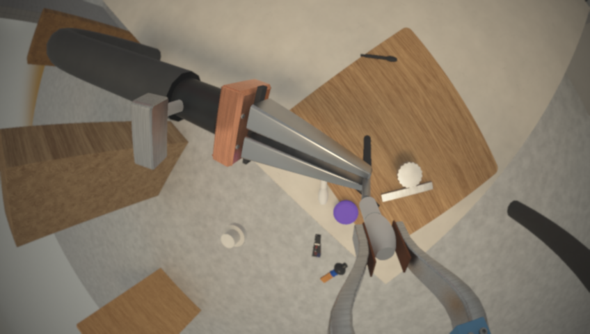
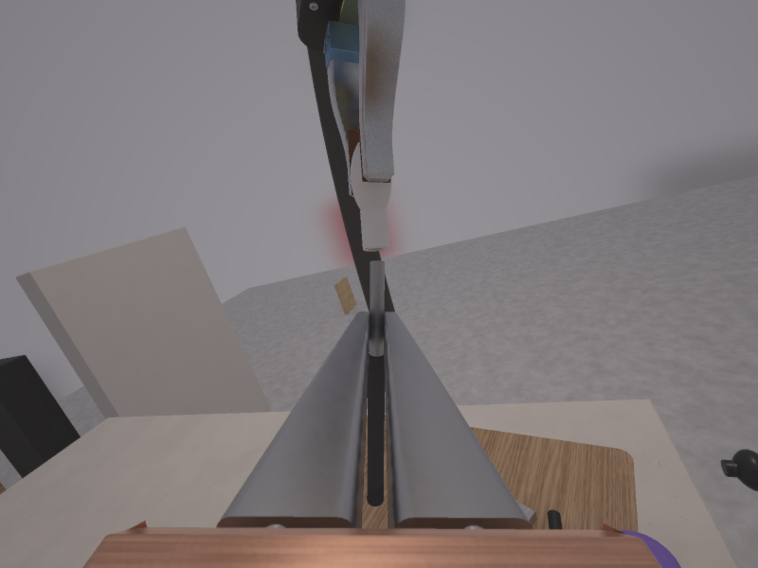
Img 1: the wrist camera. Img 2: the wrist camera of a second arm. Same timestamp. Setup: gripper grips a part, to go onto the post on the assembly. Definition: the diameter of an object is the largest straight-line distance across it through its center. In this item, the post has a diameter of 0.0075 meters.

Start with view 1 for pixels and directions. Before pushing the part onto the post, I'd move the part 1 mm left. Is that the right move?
Not yet. Swing the part's tail end 14.4 deg left, pivoting on its leading end. Then make that move, and push it straight on.
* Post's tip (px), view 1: [365, 199]
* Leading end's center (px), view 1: [367, 203]
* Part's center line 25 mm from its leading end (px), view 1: [374, 223]
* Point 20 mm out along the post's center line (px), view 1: [364, 214]
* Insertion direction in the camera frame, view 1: [0.26, -0.46, 0.85]
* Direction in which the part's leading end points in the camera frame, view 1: [0.01, -0.46, 0.89]
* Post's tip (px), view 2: [377, 261]
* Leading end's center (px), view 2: [376, 249]
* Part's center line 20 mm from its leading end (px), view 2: [373, 210]
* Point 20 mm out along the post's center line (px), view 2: [377, 222]
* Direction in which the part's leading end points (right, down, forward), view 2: [0.07, 1.00, -0.04]
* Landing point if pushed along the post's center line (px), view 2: [376, 261]
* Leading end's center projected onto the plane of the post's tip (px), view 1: [367, 199]
